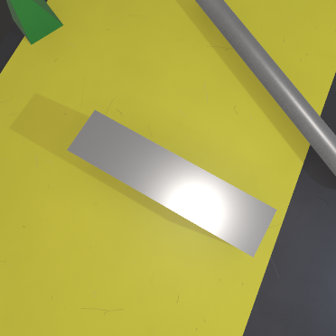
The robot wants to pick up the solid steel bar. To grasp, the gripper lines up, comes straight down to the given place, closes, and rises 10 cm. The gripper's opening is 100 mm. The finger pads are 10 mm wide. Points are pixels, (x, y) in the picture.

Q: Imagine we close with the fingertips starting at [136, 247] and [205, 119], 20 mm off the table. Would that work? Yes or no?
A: Yes
